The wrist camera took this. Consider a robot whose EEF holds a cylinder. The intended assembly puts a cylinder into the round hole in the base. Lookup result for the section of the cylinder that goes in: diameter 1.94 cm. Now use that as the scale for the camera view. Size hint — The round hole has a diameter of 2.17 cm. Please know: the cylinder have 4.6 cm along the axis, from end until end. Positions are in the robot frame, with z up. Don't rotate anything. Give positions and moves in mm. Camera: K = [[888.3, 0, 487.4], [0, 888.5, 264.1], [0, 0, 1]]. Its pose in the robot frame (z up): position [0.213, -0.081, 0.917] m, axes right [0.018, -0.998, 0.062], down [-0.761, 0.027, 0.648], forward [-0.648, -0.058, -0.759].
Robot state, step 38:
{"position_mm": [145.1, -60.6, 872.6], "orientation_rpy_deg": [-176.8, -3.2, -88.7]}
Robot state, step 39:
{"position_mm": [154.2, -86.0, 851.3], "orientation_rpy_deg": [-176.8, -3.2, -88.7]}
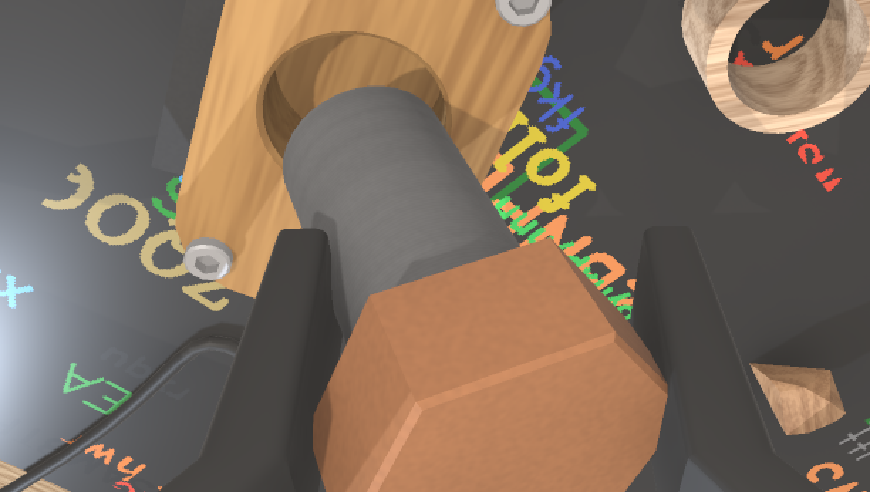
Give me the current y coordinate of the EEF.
-86.0

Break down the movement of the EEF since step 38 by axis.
[9.1, -25.4, -21.3]

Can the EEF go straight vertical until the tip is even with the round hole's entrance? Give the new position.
[154.2, -86.0, 846.9]
